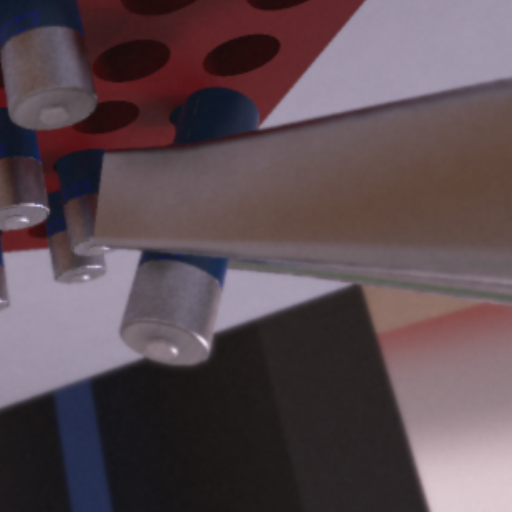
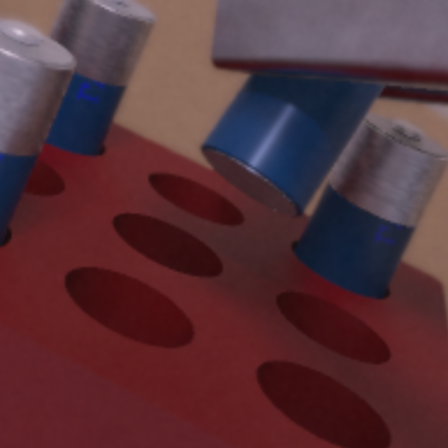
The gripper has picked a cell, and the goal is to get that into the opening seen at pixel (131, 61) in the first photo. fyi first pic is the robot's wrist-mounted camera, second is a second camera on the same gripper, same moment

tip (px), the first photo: (221, 112)
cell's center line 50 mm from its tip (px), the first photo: (162, 344)
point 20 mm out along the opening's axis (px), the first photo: (150, 151)
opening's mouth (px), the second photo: (167, 244)
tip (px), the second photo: (248, 183)
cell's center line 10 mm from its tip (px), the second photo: (293, 115)
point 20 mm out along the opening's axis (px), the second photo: (228, 109)
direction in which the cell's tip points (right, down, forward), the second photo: [-0.57, 0.78, -0.26]
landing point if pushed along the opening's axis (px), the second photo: (195, 299)
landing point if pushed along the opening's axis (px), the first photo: (202, 41)

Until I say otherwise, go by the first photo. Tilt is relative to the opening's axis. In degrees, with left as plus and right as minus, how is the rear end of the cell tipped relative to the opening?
+21°

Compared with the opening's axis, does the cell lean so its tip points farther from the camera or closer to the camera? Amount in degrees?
farther, 20 deg

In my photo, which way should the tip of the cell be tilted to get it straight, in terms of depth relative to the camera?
Toward the camera

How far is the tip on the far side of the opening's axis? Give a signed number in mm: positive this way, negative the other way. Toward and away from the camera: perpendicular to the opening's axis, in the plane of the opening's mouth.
-1

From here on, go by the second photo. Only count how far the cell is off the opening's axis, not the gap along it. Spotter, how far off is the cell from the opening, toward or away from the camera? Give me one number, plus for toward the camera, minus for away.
+13 mm

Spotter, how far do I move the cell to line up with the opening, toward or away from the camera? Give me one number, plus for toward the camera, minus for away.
-13 mm
